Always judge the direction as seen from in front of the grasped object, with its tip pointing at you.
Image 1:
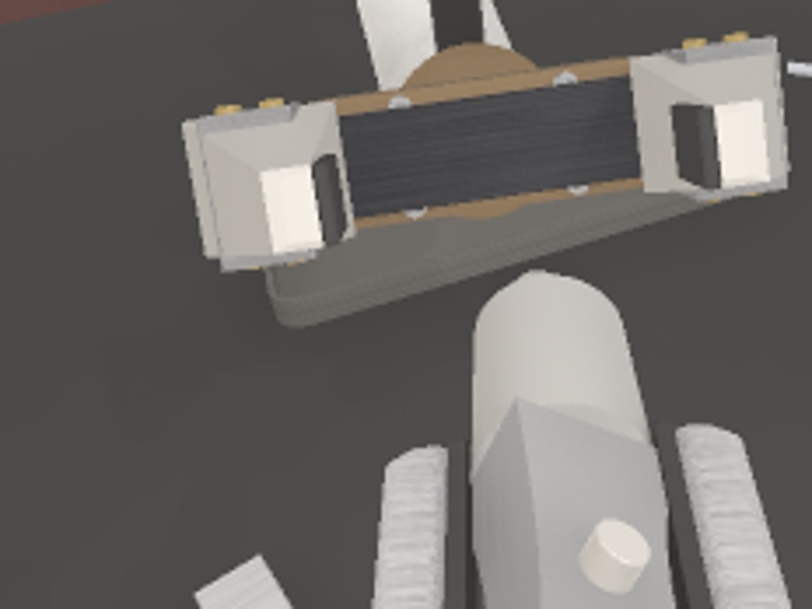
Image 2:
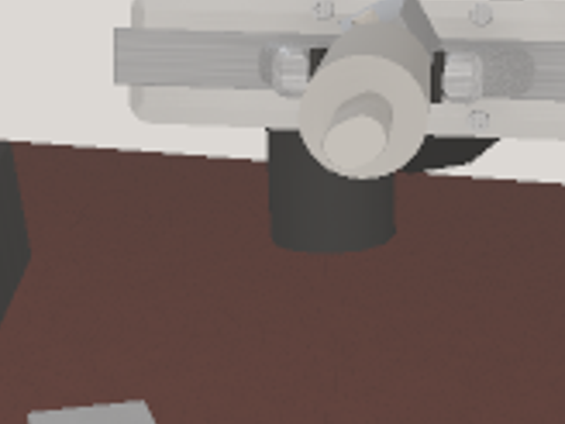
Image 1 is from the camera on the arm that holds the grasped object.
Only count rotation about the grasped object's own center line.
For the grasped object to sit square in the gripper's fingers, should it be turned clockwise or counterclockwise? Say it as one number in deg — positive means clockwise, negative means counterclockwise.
29
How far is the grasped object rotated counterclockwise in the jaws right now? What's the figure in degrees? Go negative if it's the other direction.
29
